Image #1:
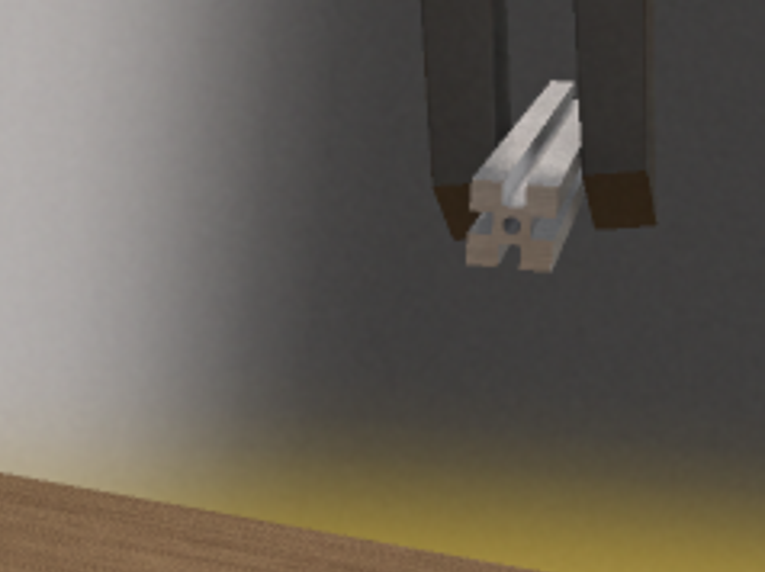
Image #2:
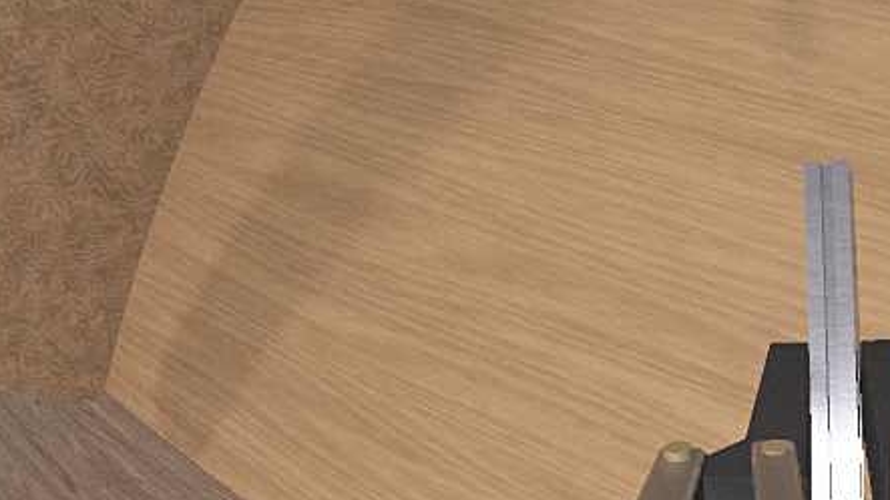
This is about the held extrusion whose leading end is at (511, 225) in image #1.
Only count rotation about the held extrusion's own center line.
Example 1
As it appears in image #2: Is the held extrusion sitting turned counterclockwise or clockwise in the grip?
counterclockwise

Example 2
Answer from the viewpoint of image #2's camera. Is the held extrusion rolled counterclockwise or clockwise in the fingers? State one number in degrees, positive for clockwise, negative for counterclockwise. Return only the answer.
-10
